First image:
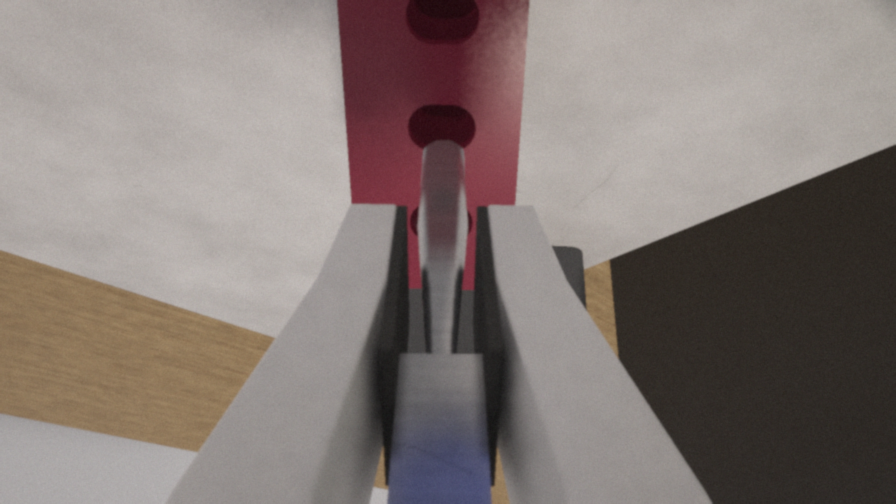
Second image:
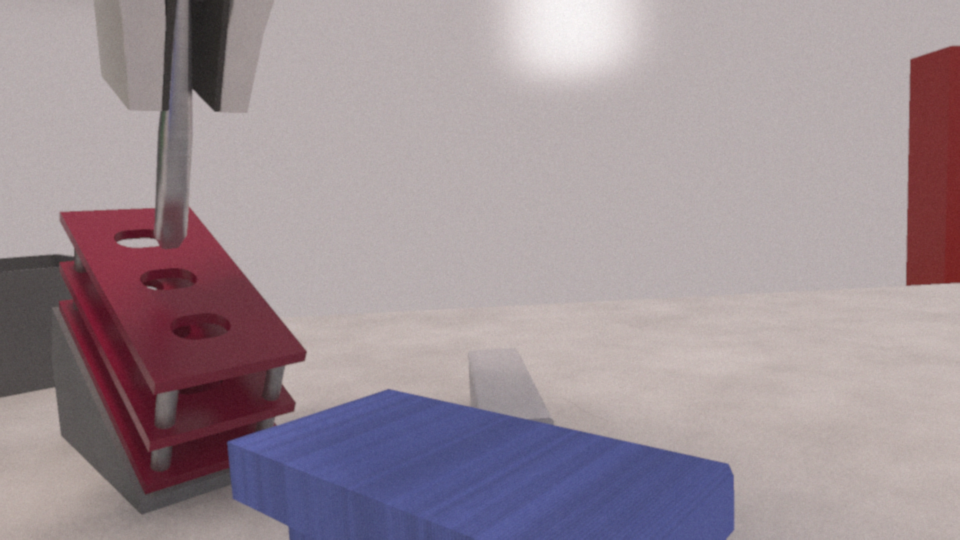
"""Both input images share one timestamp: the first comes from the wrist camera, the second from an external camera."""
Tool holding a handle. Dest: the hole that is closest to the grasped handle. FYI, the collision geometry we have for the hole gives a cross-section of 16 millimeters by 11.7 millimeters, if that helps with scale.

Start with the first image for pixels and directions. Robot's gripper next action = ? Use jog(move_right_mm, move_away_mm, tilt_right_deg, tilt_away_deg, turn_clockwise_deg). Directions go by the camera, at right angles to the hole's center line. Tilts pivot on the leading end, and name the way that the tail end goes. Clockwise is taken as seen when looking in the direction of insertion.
jog(-0.8, 0.7, -2, 0, 0)
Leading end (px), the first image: (443, 146)
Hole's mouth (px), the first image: (441, 128)
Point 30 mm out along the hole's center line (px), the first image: (435, 186)
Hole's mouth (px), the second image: (169, 278)
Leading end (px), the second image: (170, 246)
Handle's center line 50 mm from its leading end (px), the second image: (178, 79)
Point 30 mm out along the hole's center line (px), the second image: (177, 189)
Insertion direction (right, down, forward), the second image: [-0.29, 0.85, 0.44]
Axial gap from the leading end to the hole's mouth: 0.0117 m
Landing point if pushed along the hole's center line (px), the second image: (166, 280)
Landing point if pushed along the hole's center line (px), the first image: (445, 126)
